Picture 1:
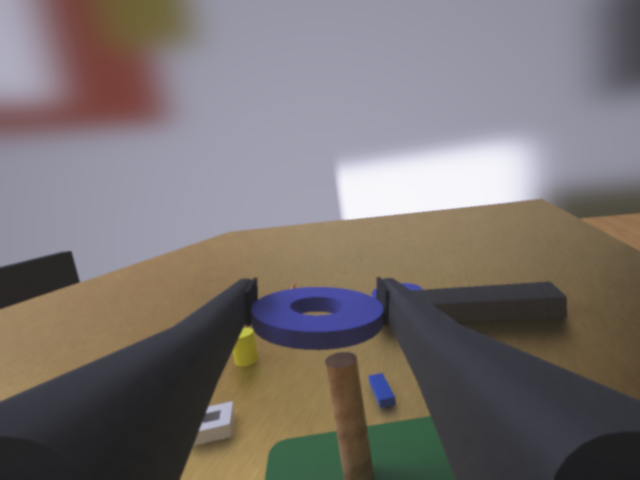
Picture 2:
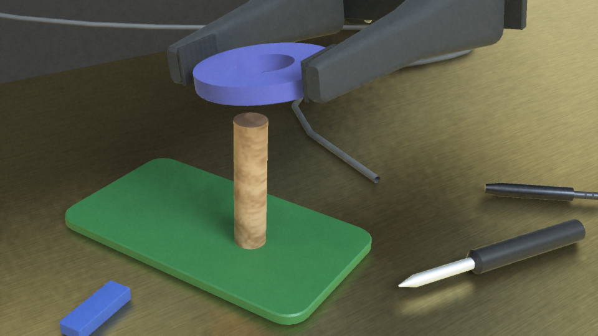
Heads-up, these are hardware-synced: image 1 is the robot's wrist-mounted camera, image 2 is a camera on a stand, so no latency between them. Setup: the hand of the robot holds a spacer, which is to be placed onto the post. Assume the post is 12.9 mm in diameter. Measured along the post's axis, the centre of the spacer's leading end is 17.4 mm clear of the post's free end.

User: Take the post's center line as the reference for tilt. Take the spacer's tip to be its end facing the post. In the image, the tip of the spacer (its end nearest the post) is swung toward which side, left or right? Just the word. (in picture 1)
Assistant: left
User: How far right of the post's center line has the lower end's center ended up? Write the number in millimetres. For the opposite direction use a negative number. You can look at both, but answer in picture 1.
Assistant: -7
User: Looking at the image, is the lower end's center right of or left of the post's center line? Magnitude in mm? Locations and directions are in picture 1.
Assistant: 7 mm left
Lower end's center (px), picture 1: (317, 321)
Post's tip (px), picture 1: (341, 359)
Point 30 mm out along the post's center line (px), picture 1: (330, 288)
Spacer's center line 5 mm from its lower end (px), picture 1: (317, 309)
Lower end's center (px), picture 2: (266, 80)
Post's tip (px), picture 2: (250, 119)
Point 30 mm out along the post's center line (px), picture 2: (251, 42)
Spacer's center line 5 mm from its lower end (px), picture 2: (265, 67)
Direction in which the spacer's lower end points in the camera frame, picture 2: [0.09, 0.90, 0.42]
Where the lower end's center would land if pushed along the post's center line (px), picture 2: (266, 124)
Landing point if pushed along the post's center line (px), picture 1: (323, 362)
